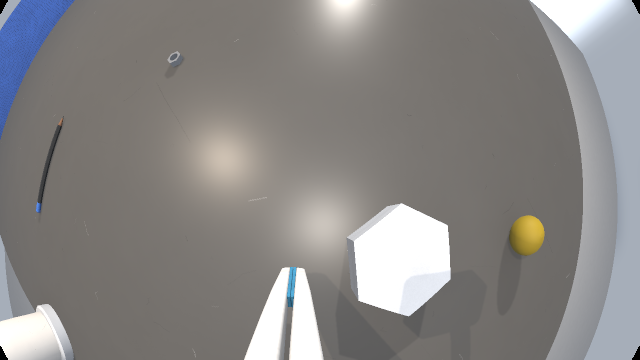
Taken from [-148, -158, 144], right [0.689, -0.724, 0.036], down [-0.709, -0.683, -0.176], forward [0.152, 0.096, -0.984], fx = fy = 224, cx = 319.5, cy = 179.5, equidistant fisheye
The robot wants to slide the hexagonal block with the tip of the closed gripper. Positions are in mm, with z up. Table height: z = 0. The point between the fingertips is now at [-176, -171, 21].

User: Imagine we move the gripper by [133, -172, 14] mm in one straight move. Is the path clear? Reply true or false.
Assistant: false
